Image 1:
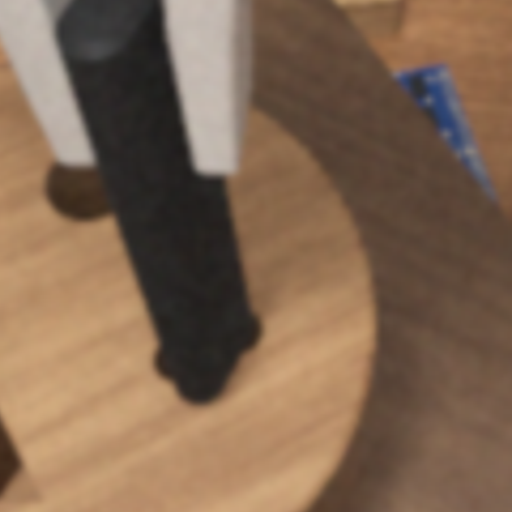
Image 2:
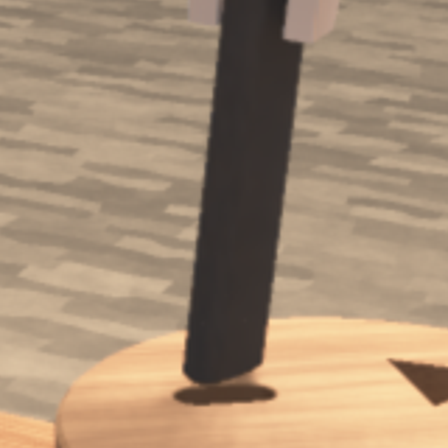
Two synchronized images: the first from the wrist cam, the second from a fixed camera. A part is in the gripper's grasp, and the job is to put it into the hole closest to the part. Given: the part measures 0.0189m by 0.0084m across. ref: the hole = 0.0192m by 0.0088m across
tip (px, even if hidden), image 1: (215, 357)
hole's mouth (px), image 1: (208, 344)
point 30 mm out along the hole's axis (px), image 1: (192, 249)
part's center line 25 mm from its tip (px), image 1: (194, 283)
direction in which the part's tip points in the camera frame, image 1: [-0.02, 0.58, 0.82]
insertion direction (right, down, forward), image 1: [-0.07, 0.60, 0.80]
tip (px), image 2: (222, 372)
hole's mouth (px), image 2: (225, 393)
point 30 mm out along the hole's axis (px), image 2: (235, 234)
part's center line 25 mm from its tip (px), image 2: (238, 241)
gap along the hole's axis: 2.5 mm
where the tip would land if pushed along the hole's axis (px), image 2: (221, 385)
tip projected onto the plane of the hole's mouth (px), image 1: (216, 364)

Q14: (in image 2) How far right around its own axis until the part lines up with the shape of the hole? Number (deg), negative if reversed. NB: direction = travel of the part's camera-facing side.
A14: -35

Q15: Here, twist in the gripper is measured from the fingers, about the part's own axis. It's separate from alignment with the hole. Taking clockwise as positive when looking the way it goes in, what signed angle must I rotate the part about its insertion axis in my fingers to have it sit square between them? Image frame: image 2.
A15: -19°

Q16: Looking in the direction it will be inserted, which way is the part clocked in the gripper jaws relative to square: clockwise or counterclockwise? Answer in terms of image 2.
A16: Clockwise

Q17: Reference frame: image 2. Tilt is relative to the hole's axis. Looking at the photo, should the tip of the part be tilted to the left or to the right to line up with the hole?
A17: To the right.

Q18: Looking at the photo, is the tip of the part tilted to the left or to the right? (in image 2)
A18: To the left.

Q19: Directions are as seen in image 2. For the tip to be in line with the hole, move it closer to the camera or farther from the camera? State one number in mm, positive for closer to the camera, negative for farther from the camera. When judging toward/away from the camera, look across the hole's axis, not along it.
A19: 3.9

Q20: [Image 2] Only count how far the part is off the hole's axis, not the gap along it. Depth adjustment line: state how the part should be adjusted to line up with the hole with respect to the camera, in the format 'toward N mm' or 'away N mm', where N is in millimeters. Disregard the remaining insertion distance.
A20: toward 3.9 mm

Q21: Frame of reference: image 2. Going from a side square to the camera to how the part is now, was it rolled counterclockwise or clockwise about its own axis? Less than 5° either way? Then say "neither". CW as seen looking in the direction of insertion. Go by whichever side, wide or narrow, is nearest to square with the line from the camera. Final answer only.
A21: clockwise
